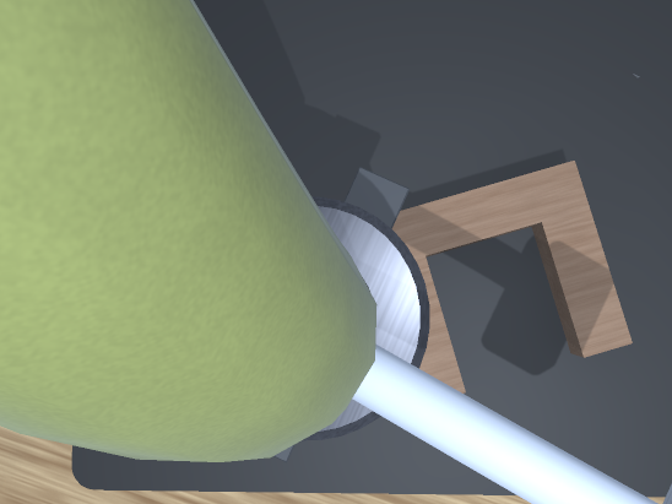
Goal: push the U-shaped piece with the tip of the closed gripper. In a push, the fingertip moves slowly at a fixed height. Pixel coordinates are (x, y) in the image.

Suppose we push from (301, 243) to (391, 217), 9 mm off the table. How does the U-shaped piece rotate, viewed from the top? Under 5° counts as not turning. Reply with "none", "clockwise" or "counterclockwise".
clockwise
